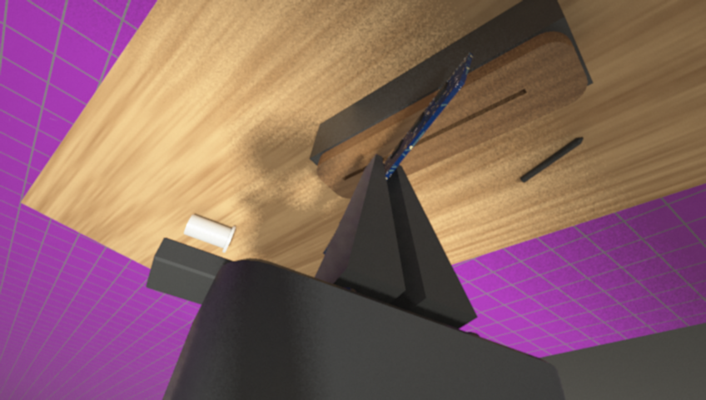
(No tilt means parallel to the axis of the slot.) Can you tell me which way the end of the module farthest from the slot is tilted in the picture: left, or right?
Left

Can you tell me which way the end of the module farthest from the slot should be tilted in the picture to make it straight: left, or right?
Right

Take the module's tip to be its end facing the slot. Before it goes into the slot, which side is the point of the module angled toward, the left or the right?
It's angled toward the right.

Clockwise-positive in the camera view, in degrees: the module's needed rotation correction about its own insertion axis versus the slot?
24°

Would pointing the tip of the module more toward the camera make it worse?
No

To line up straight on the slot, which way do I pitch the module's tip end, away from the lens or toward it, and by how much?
Toward the lens, 15°

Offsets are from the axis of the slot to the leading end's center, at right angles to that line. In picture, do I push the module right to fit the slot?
Yes

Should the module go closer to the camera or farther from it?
Farther
